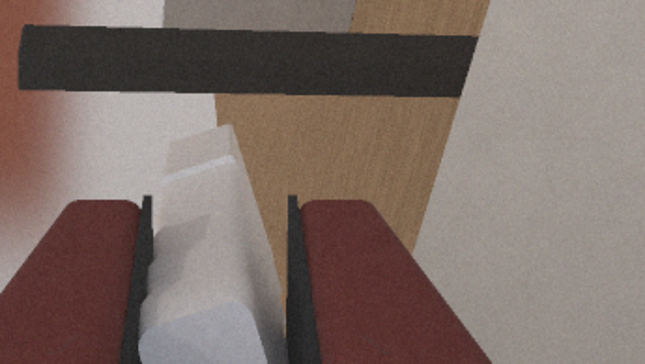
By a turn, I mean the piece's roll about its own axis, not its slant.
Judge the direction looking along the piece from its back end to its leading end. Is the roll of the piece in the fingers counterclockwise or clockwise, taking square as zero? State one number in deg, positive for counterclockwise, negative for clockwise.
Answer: 18
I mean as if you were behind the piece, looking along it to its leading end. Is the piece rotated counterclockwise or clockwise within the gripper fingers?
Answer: Counterclockwise
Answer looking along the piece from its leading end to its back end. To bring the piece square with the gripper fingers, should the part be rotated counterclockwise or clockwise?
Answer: Counterclockwise
